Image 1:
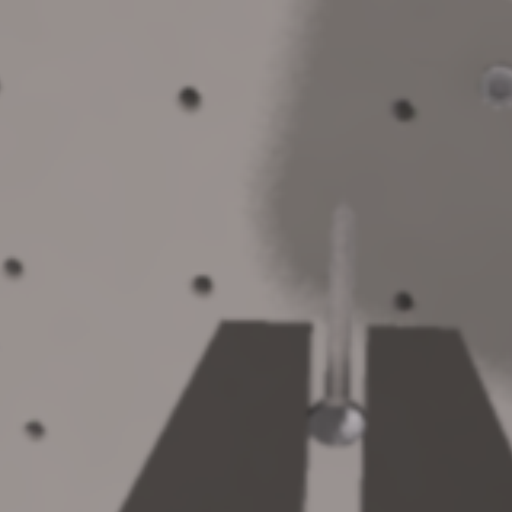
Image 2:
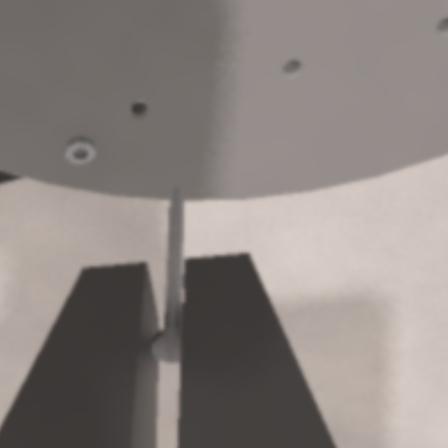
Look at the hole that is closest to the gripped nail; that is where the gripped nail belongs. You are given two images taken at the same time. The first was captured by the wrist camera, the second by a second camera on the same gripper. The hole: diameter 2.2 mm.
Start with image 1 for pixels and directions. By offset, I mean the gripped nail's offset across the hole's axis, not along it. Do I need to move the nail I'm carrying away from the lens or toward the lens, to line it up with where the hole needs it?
I need to move it toward the lens.
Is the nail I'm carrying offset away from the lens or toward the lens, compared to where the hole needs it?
It's offset away from the lens.
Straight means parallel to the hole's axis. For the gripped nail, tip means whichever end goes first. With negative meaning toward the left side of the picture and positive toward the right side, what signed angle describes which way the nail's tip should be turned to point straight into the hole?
+12°
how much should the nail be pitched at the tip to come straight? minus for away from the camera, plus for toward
-4°
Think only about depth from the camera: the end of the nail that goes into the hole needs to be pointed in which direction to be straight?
Away from the camera
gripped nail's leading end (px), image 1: (344, 198)
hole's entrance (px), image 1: (402, 113)
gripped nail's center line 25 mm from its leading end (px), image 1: (337, 398)
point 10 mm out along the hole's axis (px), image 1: (383, 159)
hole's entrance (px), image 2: (139, 110)
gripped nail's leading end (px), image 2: (177, 186)
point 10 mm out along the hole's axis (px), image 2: (152, 159)
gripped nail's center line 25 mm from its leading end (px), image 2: (172, 329)
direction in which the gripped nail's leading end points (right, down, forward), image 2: [0.04, -0.62, 0.79]
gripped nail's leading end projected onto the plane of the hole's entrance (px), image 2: (154, 102)
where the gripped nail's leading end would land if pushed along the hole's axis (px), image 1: (379, 118)
